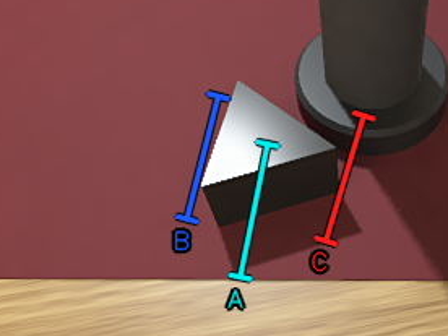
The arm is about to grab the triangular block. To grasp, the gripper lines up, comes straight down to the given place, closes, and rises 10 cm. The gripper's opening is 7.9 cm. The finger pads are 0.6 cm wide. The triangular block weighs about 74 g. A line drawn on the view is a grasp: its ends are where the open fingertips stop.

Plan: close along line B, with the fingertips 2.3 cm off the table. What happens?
The fingers miss it, and close on air.
